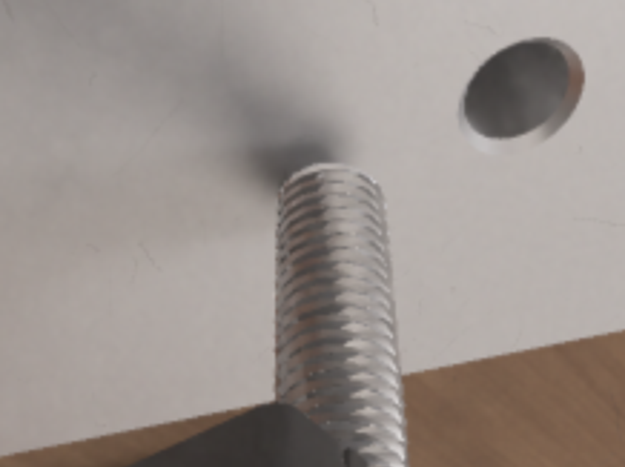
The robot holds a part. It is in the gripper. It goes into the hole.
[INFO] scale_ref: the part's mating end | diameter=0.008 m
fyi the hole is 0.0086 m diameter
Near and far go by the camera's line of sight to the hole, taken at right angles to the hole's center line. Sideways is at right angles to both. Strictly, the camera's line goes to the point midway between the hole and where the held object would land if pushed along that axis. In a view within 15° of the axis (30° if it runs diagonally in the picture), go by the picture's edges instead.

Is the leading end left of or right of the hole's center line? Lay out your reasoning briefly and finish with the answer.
Leading end at (331, 203), hole at (521, 98)
Gap along the axis ≈ 2.3 mm
Pushed straight in, it lands at (320, 184)
Its miss has a component of 216.2 px left
Scale that way ≈ 13.74 px/mm
Offset = 216.2 / 13.74 = 15.7 mm
So: left

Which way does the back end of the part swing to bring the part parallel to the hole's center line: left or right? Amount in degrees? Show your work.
Leading end at (331, 203)
20 mm back along its center line: (339, 416)
If it were straight, that would be at (434, 405)
The difference has a component of 83.2 px left
At about 16.27 px/mm, that's 83.2 / 16.27 = 5.1 mm
Its back end leans asin(5.1 / 20) = 15° that way, so its leading end points right
So: right, 15°

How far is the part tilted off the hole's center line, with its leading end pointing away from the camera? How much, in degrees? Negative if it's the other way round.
+9
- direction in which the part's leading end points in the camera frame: [-0.09, -0.73, 0.68]
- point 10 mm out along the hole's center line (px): (581, 181)
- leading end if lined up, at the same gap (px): (535, 116)
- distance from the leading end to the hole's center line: 16.1 mm
